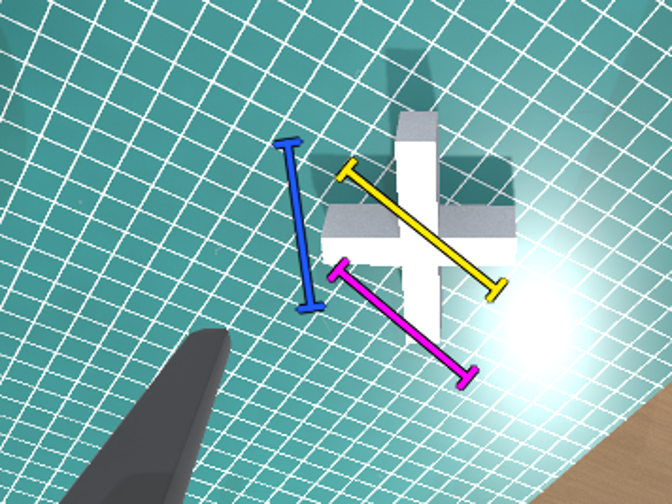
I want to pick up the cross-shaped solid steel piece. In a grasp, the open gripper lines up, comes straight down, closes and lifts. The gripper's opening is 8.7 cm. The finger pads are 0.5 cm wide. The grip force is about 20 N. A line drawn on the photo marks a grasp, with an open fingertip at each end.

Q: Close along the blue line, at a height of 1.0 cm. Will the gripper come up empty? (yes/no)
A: yes
